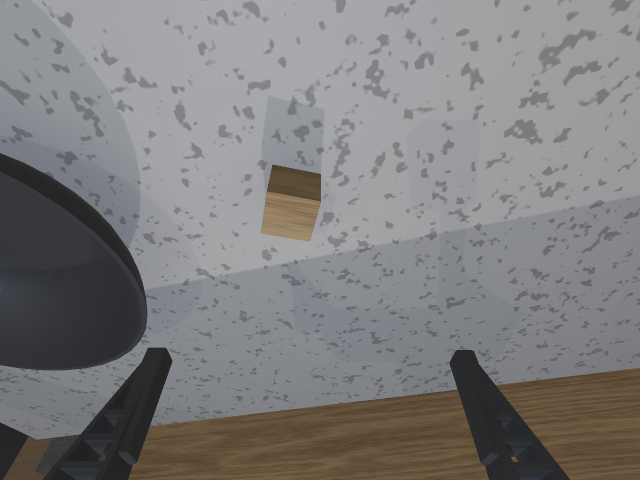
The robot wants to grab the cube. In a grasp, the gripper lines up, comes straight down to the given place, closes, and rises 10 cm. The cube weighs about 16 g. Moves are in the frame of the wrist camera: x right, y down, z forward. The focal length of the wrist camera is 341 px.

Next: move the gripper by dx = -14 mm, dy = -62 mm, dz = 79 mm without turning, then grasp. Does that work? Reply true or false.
true

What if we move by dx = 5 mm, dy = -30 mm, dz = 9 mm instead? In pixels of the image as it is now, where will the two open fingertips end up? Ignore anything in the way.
[192, 268] and [454, 271]

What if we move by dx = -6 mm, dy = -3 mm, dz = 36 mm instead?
[191, 321] and [409, 323]
